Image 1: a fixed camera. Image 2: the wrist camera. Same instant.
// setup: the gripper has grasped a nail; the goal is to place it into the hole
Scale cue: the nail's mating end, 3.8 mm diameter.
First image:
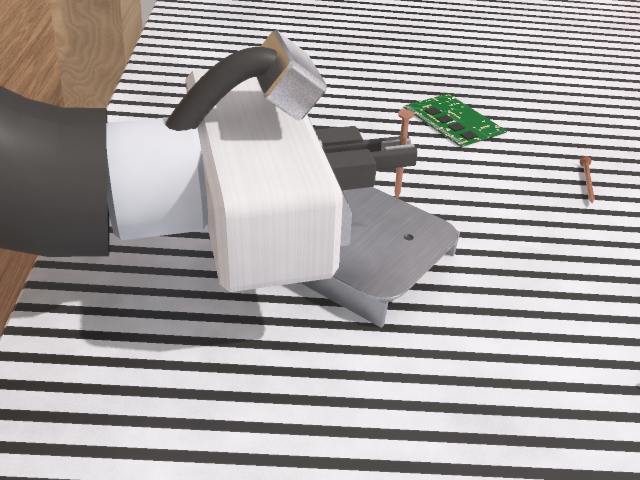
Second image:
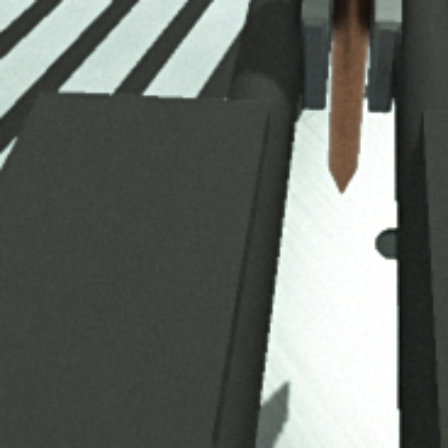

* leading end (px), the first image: (396, 199)
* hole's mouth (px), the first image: (408, 237)
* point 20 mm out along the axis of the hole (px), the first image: (413, 209)
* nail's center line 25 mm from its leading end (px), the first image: (400, 163)
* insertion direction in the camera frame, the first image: [-0.08, 0.79, 0.61]
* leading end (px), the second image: (341, 192)
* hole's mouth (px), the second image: (393, 243)
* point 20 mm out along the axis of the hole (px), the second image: (406, 156)
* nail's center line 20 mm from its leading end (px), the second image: (347, 81)
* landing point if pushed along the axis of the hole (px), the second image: (335, 287)
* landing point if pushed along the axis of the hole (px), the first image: (391, 229)

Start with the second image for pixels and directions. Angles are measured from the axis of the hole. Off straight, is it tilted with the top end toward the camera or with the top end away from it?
Top toward

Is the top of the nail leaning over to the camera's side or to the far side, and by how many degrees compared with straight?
To the camera's side, 3 degrees.

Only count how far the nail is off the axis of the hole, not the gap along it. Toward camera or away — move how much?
8 mm away from the camera.

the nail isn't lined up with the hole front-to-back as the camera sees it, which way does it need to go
back, away from the camera

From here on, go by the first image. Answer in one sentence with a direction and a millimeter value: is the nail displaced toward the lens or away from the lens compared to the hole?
It is displaced 5 mm away from the lens.
